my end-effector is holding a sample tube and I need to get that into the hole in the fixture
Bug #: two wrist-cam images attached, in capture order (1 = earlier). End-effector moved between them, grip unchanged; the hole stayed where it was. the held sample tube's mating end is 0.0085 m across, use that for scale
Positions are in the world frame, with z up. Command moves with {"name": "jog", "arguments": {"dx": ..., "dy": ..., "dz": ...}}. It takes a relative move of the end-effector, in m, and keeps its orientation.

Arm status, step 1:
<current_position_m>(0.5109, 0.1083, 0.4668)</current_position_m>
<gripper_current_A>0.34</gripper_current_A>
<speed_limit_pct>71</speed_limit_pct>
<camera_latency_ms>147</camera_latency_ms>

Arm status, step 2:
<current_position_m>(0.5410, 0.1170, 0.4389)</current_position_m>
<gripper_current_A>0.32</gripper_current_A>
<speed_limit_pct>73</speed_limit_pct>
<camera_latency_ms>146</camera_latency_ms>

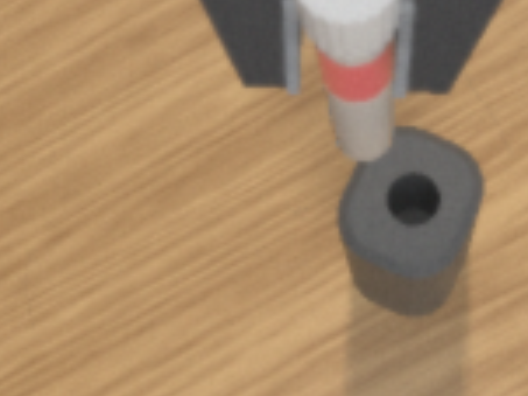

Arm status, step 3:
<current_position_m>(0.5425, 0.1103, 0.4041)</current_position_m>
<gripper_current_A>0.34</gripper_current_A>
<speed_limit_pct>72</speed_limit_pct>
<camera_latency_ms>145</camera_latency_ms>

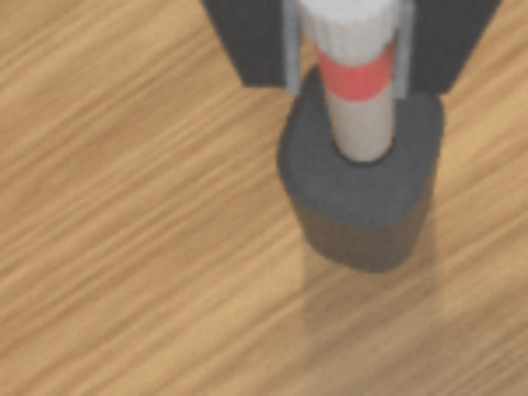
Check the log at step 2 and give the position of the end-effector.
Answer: (0.5410, 0.1170, 0.4389)
